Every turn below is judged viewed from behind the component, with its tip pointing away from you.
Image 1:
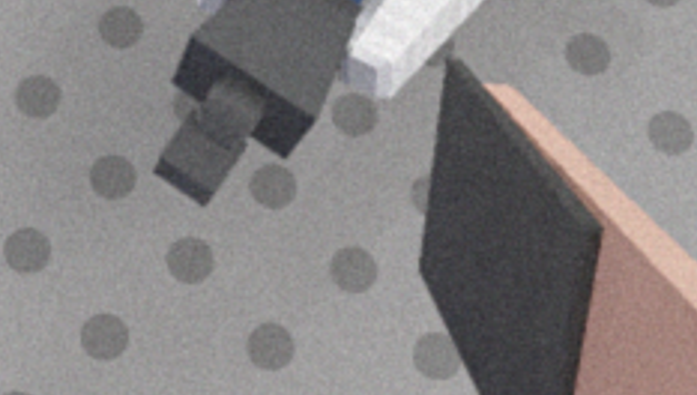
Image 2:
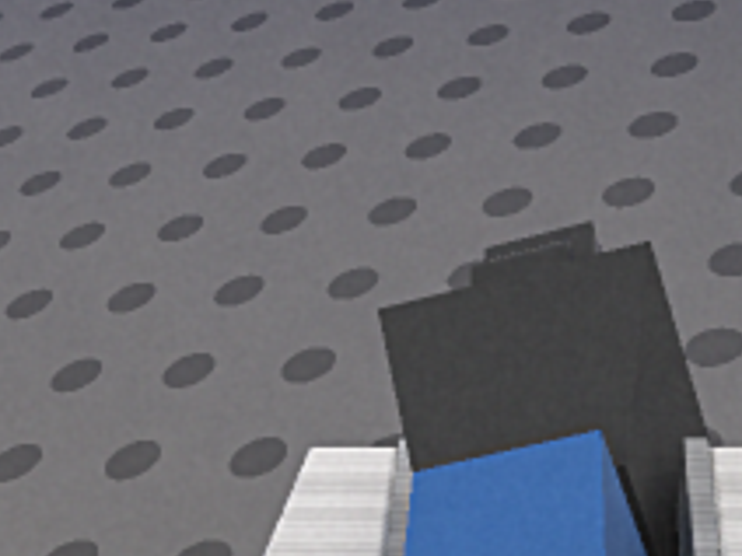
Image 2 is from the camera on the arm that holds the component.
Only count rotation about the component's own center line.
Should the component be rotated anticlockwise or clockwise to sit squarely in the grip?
Clockwise

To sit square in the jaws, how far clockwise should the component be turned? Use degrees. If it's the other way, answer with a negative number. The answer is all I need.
17
